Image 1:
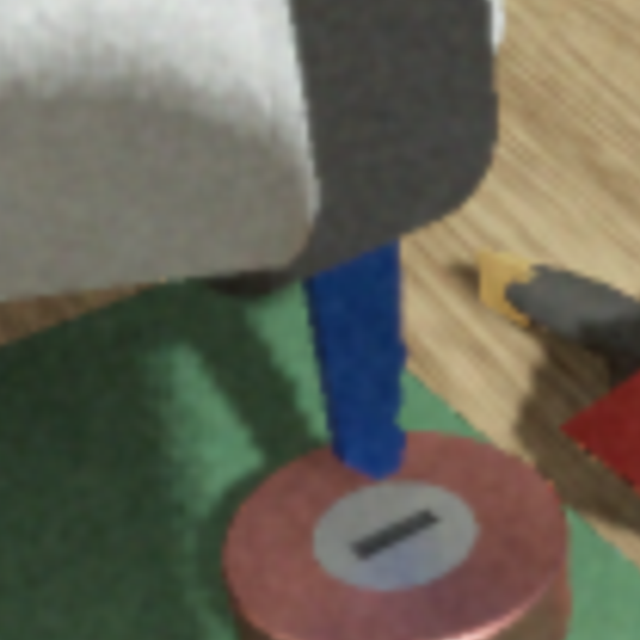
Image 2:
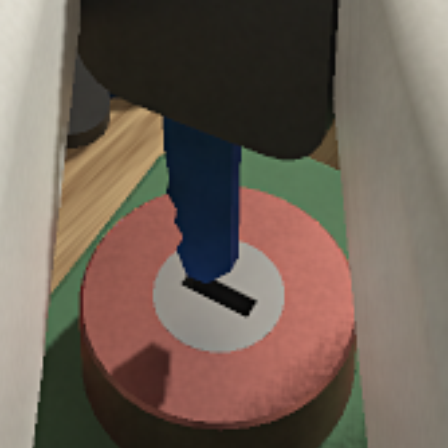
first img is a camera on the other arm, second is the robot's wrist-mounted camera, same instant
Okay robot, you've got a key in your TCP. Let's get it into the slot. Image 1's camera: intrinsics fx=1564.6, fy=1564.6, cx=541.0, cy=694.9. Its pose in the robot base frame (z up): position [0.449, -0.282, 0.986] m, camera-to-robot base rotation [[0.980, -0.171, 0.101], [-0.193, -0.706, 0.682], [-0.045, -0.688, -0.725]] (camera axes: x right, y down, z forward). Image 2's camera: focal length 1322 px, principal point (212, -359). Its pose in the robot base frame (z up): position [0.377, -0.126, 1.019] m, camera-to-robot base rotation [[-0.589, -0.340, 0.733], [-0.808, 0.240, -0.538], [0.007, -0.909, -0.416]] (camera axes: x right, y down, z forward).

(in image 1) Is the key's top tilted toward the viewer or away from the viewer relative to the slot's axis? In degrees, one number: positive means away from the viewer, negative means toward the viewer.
0
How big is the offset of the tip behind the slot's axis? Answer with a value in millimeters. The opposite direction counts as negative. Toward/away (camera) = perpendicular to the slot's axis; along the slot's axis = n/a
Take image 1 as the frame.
2
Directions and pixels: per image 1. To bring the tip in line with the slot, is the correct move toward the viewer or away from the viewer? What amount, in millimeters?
toward, 2 mm
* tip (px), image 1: (382, 470)
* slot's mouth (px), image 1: (394, 534)
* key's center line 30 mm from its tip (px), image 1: (328, 113)
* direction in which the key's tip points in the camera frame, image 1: [0.05, 0.69, 0.72]
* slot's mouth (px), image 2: (218, 292)
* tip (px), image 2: (200, 272)
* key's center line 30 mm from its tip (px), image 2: (201, 32)
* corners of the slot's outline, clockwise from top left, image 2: (191, 268), (257, 301), (247, 318), (180, 284)
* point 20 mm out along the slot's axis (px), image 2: (220, 144)
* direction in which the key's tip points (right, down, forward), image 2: [-0.01, 0.91, 0.42]
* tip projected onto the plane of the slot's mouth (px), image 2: (200, 306)
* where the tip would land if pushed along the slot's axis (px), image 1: (389, 515)
